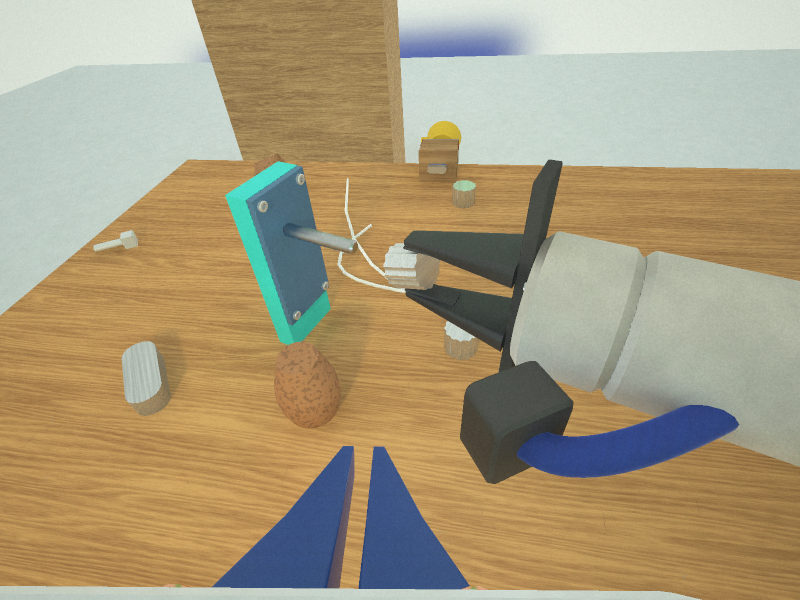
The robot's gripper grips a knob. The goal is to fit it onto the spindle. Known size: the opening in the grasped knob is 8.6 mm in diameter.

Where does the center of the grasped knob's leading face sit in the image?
(397, 265)
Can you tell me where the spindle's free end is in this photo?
(355, 247)
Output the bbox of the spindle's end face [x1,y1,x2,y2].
[352, 242, 357, 252]
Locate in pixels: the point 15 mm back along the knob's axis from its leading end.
(420, 266)
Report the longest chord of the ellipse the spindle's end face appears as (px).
11 px
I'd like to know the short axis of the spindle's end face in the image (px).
5 px
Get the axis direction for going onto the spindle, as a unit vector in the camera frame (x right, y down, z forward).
[-0.89, -0.27, 0.37]
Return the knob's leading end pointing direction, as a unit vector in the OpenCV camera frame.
[-0.80, -0.08, 0.59]
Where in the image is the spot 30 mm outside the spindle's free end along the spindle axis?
(402, 260)
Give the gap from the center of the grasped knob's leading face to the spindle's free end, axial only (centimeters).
2.76 cm
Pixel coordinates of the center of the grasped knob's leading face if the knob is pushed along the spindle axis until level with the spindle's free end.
(354, 253)
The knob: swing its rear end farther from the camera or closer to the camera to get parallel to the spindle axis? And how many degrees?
farther, 14.1°
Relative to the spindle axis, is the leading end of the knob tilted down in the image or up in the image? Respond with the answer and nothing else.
down
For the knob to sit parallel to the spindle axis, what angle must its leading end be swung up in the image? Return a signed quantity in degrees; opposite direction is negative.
10.6
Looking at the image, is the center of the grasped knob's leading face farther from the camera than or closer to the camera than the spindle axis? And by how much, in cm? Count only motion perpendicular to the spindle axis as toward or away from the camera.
farther, 0.09 cm
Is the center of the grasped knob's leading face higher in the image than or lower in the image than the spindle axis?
lower
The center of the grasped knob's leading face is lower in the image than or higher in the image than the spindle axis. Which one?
lower
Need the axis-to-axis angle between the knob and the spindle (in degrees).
17.6°
